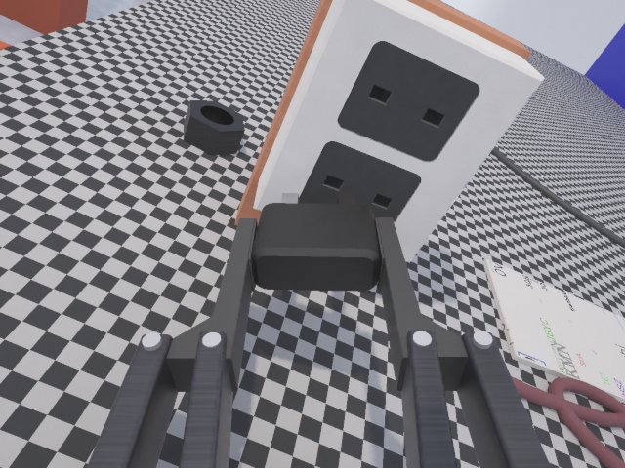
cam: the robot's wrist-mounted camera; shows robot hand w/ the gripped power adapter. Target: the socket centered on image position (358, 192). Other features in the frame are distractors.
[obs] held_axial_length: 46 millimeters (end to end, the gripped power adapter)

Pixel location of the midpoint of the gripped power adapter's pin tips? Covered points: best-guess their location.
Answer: [318, 196]

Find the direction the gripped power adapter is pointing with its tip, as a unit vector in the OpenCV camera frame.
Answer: [0.04, -0.59, 0.81]

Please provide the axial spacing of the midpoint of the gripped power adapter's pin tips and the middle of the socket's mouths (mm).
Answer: 7.3 mm

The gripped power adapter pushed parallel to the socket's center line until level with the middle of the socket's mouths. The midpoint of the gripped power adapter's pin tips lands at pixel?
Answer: [318, 187]

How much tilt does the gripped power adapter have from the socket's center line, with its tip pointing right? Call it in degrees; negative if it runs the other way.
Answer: 1.0

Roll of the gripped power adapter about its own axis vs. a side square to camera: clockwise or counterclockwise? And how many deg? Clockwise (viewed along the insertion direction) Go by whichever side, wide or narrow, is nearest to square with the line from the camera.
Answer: Counterclockwise, 2.5 degrees

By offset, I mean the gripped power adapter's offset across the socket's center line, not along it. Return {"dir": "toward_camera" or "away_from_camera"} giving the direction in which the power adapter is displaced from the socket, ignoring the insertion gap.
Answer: {"dir": "toward_camera"}

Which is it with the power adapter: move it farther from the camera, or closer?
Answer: Move it farther from the camera, 3.5 mm.

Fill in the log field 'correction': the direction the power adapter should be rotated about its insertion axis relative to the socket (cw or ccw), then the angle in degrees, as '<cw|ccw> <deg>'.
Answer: cw 23.5

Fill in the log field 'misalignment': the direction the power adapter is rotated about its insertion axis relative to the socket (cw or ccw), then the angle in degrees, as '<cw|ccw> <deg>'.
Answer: ccw 23.5
